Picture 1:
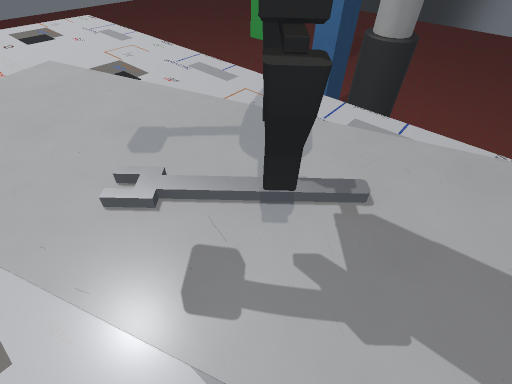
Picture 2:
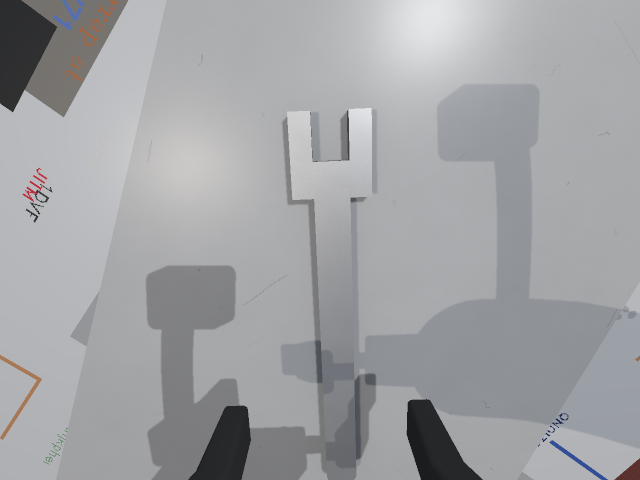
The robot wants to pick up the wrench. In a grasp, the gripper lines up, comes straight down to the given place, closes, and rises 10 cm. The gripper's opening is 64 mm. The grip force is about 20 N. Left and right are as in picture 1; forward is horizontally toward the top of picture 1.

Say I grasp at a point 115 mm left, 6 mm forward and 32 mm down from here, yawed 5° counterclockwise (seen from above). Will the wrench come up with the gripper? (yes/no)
no
